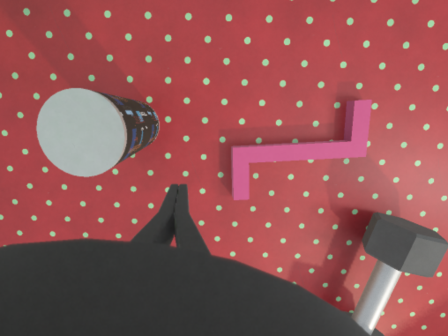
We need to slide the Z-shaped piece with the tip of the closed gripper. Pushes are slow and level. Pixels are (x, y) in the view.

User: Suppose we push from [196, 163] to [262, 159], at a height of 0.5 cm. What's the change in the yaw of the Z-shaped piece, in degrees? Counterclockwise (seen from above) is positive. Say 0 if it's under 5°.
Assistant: 0
